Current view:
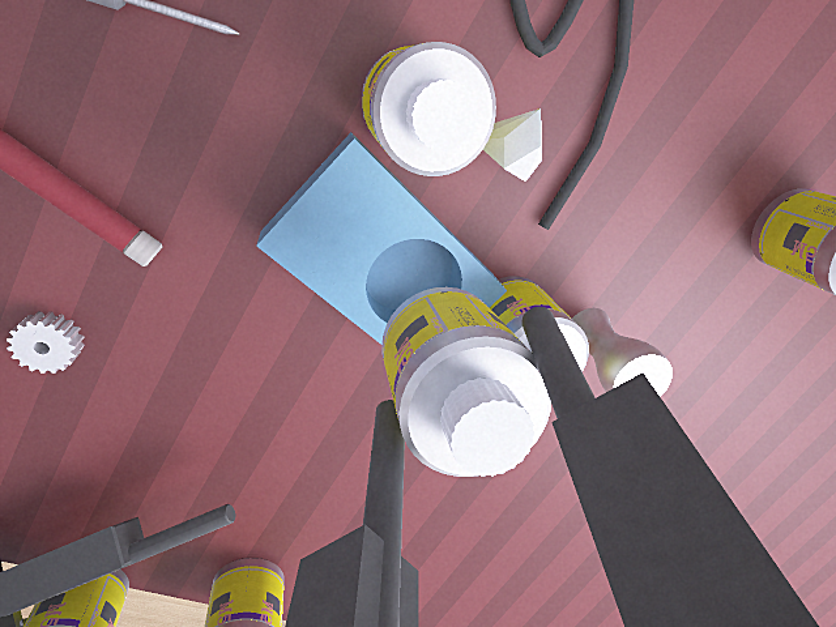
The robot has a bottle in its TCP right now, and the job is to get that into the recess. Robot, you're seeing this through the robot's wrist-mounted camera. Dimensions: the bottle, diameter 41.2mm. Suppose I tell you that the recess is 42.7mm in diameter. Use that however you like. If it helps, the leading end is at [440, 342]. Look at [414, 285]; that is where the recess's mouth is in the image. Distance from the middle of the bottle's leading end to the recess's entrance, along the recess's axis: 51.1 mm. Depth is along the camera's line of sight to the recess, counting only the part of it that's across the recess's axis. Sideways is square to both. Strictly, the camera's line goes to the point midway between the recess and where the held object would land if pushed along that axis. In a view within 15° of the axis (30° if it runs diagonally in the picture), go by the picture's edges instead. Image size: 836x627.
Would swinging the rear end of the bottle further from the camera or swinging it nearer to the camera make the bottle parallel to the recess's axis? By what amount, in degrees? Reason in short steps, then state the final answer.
Leading end at [440, 342]
50 mm back along its center line: [479, 414]
If it were straight, that would be at [481, 434]
The difference has a component of 18.1 px nearer to the camera
At about 2.95 px/mm, that's 18.1 / 2.95 = 6.1 mm
Its rear end leans asin(6.1 / 50) = 7° that way, so its leading end points further from the camera
Answer: Further, 7°
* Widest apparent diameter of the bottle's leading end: 106 px
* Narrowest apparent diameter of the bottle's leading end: 96 px
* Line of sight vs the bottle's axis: 25°
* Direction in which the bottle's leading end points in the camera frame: [-0.16, -0.32, 0.93]
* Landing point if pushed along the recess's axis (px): [414, 285]
